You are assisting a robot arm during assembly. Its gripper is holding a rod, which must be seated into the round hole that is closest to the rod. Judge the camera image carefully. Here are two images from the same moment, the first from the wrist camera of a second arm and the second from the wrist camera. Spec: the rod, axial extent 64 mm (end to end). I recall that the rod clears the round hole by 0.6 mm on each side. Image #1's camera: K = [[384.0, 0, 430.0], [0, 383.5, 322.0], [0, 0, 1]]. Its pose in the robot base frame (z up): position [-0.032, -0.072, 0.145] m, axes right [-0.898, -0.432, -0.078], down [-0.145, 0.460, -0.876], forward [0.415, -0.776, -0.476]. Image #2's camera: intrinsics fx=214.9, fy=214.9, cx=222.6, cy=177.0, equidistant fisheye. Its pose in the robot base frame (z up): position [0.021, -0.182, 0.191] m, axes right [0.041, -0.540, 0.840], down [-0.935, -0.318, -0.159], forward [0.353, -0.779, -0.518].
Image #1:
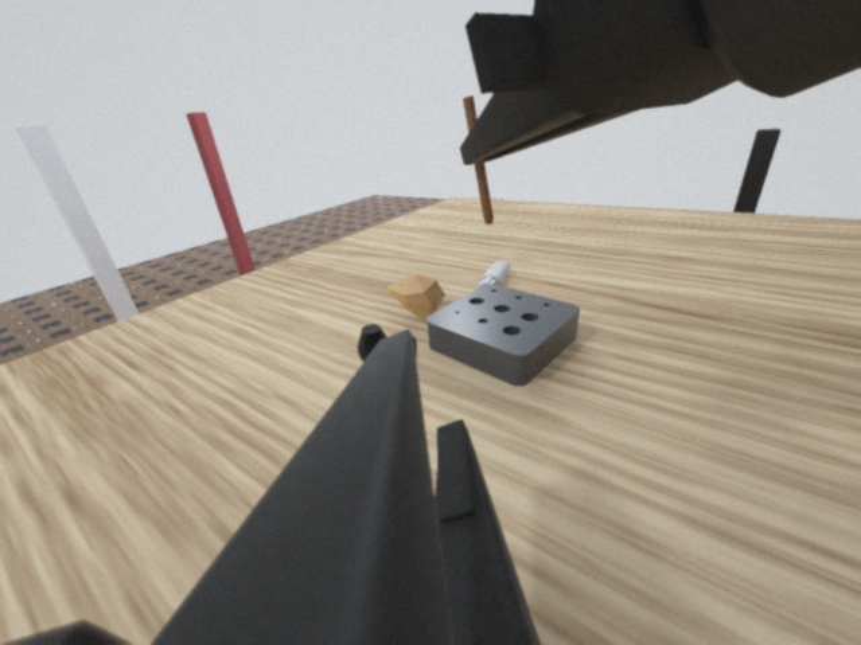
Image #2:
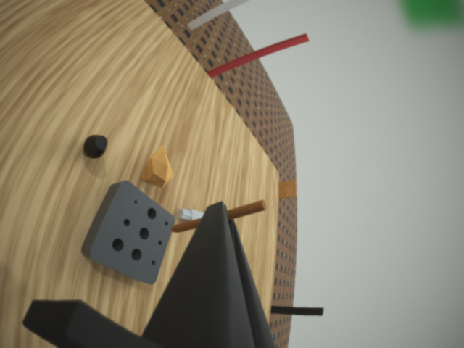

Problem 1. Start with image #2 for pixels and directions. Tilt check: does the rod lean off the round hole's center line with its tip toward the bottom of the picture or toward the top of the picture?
down
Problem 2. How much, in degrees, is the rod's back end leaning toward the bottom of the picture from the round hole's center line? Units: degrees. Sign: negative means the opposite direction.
-10
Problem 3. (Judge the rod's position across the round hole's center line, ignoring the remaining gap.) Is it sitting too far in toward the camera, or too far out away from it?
Too far in toward the camera
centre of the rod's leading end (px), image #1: (489,223)
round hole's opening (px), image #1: (483,320)
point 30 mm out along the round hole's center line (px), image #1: (482,278)
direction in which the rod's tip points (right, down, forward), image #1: [0.23, 0.89, 0.38]
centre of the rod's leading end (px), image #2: (173,229)
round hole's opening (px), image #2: (126,222)
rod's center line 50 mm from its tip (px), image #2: (240,211)
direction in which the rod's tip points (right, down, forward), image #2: [-0.84, 0.32, 0.44]
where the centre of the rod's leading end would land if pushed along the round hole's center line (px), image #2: (122,228)
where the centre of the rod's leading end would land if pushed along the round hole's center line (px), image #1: (490,325)
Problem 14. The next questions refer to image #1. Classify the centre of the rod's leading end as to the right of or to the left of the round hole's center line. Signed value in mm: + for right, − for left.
4.6
